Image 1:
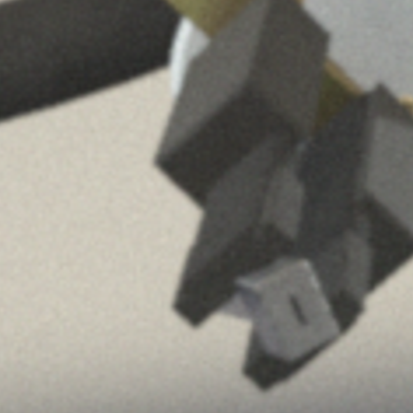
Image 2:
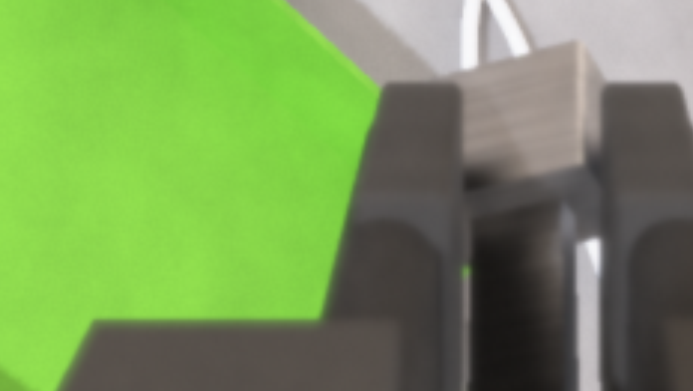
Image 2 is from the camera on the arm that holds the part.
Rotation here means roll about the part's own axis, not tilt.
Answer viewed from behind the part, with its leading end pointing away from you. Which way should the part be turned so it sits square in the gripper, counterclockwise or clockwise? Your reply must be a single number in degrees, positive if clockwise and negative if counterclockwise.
22
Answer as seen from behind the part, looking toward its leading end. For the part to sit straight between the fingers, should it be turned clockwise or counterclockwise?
Clockwise
